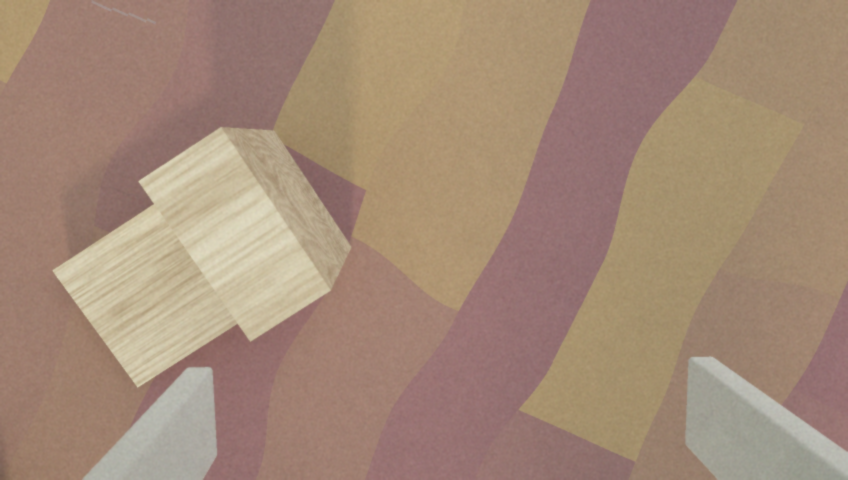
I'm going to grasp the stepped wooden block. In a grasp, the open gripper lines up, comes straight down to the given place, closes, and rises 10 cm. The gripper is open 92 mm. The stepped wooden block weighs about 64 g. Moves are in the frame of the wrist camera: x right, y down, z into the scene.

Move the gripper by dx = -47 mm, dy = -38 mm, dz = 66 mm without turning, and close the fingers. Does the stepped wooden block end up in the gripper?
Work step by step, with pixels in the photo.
Open fingertips: (114, 224) and (438, 219)
Their height above the table: 35 mm
Way in: clear.
The fingers overlap it by 35 mm from their tips.
Width at the pads: 36 mm
Once gripped, the pads press on it head-on.
Weight: about 64 g
Center of mass: (235, 239), 12 mm horizontally from the middle of where it's gripped
The pads can hold that.
Answer: Yes.
